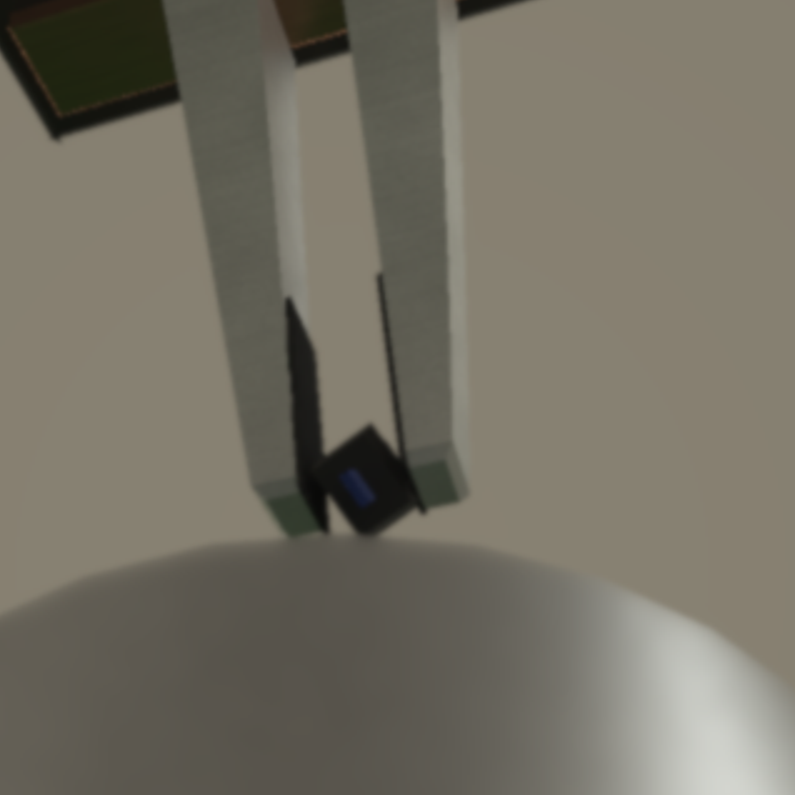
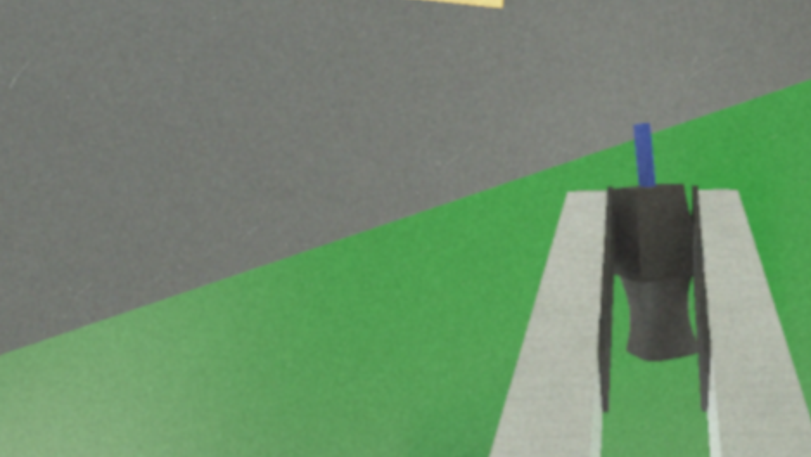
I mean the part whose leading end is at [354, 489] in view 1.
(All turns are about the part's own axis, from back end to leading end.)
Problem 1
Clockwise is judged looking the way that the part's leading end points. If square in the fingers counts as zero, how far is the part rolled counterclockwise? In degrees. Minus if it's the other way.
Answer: -23

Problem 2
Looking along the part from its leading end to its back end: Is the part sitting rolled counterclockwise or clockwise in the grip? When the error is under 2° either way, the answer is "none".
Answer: Counterclockwise
